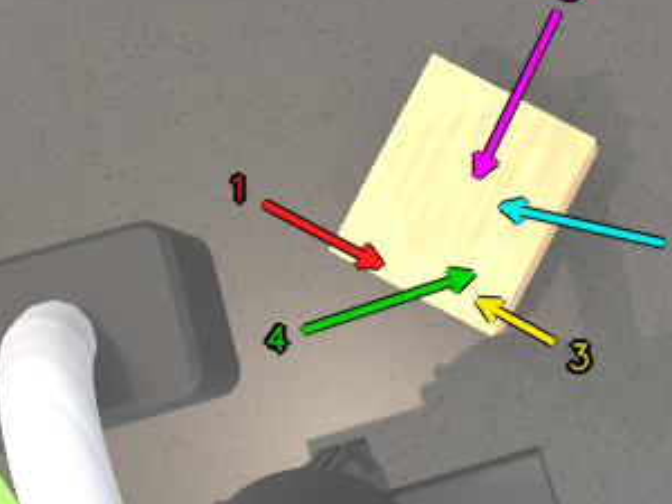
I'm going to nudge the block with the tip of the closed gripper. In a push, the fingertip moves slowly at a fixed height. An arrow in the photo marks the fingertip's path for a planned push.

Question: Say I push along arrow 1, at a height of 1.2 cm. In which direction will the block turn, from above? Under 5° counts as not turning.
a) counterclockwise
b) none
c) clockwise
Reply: a
